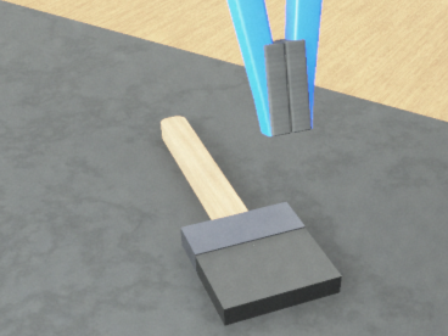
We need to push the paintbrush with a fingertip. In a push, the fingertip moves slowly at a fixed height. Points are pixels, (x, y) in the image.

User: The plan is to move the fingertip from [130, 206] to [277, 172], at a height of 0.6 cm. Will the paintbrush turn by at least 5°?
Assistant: Yes.
